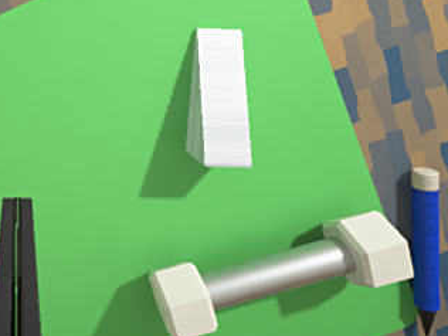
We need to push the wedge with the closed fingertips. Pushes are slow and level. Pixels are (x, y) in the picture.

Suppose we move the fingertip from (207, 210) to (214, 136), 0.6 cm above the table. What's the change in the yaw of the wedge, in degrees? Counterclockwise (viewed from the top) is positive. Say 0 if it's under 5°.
0
